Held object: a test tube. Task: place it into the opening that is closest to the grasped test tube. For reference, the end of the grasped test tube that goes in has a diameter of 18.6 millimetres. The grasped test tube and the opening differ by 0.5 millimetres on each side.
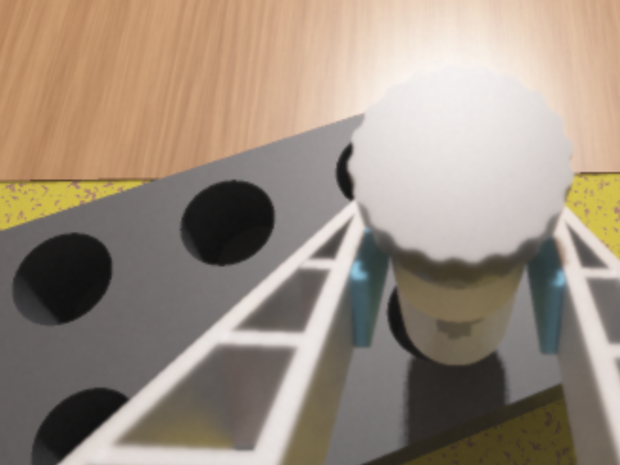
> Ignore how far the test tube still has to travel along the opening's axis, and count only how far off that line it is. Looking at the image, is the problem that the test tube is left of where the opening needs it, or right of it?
It's right of it.
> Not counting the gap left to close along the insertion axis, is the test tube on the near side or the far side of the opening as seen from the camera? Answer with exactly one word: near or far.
near
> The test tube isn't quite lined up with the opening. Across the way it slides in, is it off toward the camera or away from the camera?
toward
